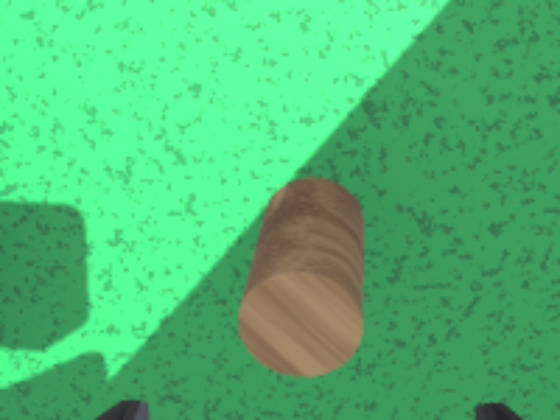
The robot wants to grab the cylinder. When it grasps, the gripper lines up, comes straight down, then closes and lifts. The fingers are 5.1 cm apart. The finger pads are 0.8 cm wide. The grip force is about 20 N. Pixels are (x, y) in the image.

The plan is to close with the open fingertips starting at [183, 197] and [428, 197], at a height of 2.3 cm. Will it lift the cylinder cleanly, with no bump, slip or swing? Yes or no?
No
